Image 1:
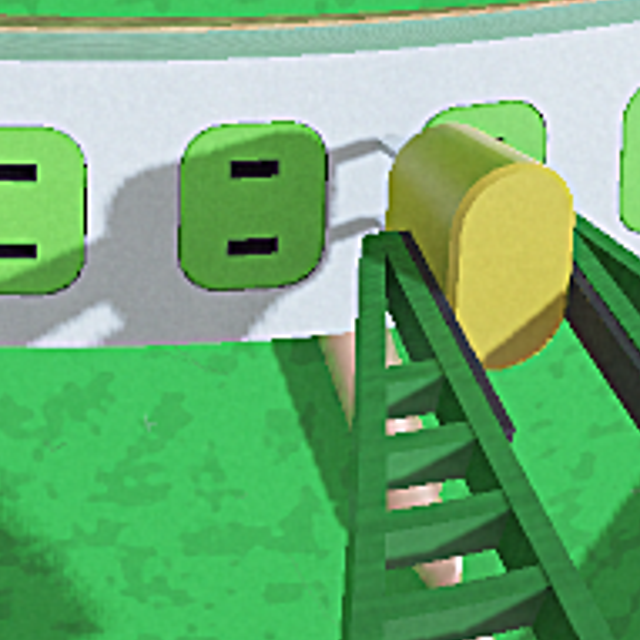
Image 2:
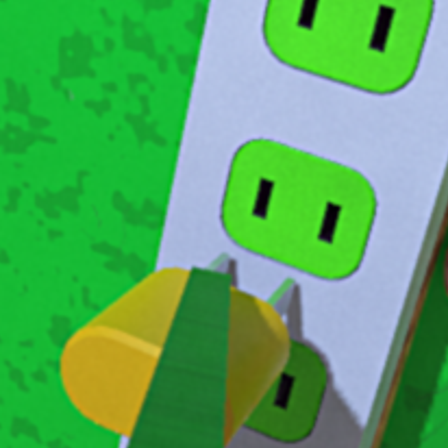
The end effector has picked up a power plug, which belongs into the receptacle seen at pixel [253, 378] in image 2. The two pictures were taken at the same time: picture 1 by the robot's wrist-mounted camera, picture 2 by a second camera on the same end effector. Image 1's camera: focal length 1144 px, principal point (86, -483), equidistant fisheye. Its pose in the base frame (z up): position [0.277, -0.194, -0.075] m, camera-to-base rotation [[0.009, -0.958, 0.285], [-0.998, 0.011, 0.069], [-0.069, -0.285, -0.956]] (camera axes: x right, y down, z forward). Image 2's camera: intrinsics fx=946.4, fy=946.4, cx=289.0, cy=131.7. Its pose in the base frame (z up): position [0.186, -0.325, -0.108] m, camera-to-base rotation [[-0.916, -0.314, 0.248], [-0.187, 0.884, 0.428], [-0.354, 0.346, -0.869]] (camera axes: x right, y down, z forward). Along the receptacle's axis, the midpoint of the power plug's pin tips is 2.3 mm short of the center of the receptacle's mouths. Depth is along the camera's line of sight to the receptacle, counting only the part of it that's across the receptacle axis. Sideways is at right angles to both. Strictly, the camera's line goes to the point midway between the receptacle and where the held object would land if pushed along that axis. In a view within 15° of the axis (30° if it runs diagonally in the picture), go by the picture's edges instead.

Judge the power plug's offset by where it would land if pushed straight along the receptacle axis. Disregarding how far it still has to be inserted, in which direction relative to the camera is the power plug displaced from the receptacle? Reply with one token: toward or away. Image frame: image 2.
toward
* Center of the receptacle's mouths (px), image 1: (253, 208)
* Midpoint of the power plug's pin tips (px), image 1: (395, 180)
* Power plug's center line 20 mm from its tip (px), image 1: (442, 217)
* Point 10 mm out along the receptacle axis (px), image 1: (266, 228)
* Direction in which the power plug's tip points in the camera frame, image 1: [-0.06, 0.29, 0.96]
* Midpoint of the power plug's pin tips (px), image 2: (255, 280)
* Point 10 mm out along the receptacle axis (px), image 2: (232, 405)
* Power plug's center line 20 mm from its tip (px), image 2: (210, 326)
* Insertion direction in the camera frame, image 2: [0.33, -0.25, 0.91]
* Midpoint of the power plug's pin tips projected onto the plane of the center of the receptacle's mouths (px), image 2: (260, 275)
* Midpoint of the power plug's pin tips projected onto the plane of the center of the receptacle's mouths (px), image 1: (391, 176)
